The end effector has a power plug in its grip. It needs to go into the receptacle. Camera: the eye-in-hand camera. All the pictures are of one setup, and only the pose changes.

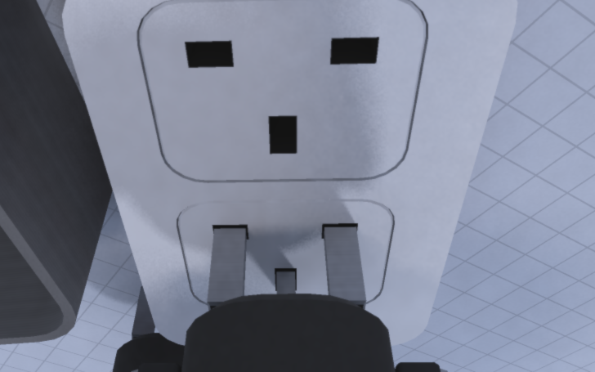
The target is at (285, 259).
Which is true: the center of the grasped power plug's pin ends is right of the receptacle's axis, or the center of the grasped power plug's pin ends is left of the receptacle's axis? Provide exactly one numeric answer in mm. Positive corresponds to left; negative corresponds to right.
0.0
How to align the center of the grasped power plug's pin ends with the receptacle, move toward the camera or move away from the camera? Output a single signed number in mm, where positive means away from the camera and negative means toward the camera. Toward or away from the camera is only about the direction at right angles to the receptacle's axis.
0.0
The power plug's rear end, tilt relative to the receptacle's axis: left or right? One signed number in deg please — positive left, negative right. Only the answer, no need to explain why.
0
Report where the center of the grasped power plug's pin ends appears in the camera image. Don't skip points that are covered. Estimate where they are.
(285, 260)
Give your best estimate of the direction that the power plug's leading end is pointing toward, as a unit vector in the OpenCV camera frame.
[0.02, -0.66, 0.75]

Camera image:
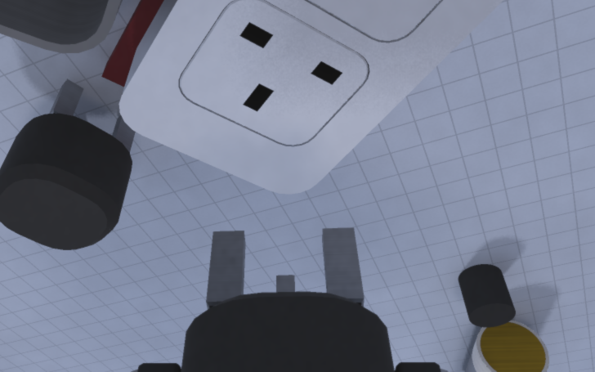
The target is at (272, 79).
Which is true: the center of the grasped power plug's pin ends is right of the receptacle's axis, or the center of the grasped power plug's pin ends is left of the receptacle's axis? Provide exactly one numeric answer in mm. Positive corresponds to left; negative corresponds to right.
-2.5
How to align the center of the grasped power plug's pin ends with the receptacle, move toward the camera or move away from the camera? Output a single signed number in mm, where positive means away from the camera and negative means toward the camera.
-10.4
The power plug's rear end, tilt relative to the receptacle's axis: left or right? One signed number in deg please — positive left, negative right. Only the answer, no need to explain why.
0
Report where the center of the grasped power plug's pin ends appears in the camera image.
(284, 263)
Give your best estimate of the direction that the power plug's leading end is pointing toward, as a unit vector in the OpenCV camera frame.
[0.01, -0.63, 0.78]

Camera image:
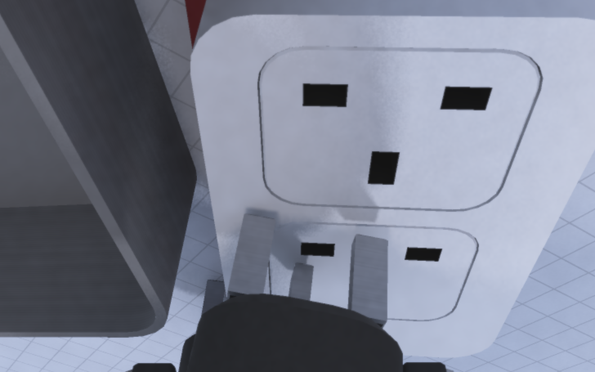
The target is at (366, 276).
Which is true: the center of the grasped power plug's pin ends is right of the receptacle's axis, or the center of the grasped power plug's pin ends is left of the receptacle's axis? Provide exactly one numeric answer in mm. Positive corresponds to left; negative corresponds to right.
12.5
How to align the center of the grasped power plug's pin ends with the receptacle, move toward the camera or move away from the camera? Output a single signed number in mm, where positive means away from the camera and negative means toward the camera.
11.3
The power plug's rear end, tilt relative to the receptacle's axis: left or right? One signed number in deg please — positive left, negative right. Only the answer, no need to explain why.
5
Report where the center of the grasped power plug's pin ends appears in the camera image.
(307, 254)
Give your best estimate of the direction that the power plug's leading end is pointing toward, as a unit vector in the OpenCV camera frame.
[0.16, -0.73, 0.67]

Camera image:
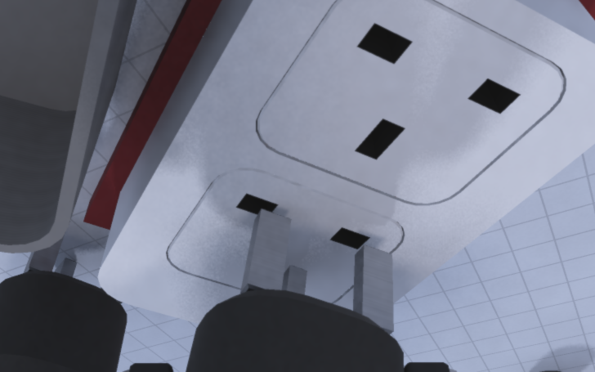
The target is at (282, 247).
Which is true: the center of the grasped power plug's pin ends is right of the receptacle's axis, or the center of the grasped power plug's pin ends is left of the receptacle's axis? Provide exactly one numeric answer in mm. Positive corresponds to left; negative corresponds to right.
-4.8
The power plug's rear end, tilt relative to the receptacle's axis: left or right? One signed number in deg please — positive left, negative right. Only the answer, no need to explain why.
8
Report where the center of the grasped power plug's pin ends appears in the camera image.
(305, 258)
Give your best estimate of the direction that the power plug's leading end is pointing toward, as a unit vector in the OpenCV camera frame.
[0.15, -0.69, 0.71]

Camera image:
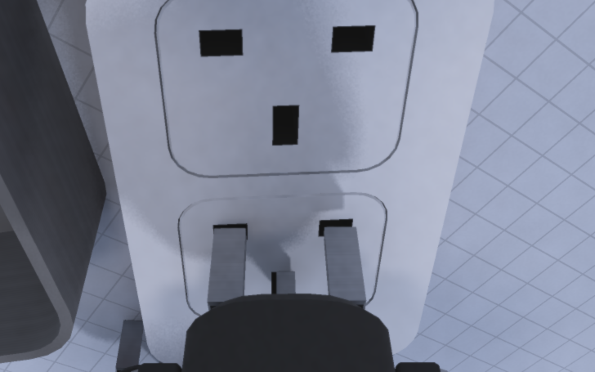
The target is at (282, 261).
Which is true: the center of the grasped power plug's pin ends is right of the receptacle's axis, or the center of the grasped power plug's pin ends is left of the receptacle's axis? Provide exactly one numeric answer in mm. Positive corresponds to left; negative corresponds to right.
-0.7
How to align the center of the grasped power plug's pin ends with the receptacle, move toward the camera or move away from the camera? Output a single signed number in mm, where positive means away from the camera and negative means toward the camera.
2.5
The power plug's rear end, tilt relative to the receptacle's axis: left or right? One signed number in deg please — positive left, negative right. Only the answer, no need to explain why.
5
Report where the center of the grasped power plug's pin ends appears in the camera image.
(285, 260)
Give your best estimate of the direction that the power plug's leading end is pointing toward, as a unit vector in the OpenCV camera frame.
[0.02, -0.66, 0.75]

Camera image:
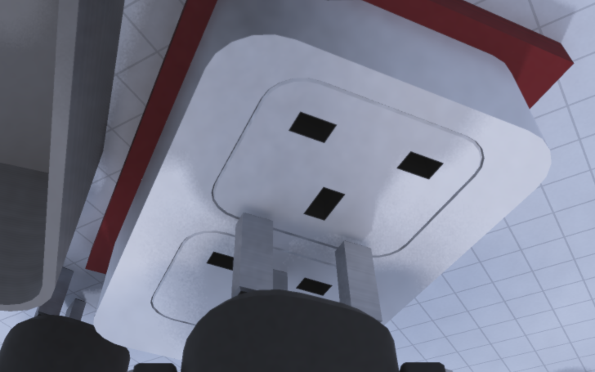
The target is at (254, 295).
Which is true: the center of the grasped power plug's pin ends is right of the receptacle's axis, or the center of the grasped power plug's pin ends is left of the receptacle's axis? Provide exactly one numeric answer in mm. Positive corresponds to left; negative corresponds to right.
-6.8
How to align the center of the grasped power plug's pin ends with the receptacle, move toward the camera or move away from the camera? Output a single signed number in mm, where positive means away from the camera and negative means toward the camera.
17.4
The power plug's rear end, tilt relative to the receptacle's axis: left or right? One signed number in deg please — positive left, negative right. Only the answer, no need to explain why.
-1
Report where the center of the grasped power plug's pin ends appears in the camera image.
(285, 260)
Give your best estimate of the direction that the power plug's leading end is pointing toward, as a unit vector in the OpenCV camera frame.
[0.02, -0.66, 0.75]

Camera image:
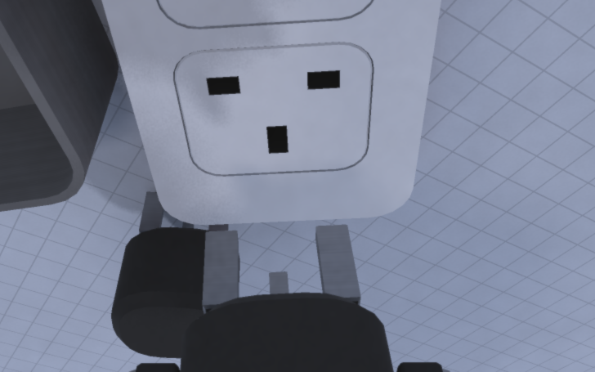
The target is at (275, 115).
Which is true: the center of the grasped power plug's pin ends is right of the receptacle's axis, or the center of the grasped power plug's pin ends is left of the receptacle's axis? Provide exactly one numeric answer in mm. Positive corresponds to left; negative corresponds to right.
0.4
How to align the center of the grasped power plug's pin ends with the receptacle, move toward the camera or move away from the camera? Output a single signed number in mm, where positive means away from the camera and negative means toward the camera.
-16.9
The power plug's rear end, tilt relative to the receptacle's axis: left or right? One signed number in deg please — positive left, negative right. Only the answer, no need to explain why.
-2
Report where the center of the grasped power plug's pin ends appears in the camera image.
(277, 260)
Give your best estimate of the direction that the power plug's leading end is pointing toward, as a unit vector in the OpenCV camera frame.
[-0.03, -0.66, 0.75]

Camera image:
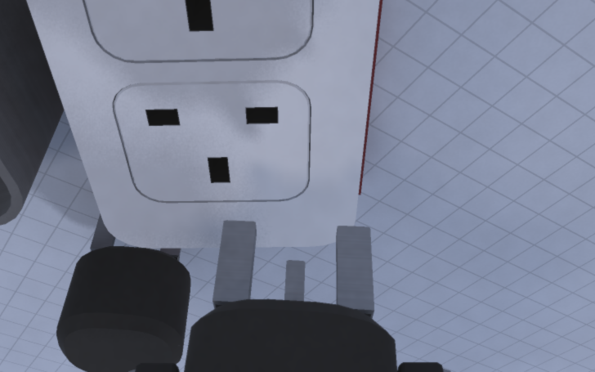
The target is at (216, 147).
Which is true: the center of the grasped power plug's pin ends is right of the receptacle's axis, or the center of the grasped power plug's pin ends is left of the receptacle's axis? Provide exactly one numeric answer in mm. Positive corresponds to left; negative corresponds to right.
-18.3
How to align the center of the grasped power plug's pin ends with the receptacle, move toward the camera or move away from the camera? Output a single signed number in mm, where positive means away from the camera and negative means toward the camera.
-6.5
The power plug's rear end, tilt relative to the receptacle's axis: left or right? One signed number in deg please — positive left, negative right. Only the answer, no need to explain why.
3
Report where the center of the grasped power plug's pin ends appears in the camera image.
(296, 251)
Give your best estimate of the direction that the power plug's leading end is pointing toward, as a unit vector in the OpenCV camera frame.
[0.08, -0.75, 0.65]
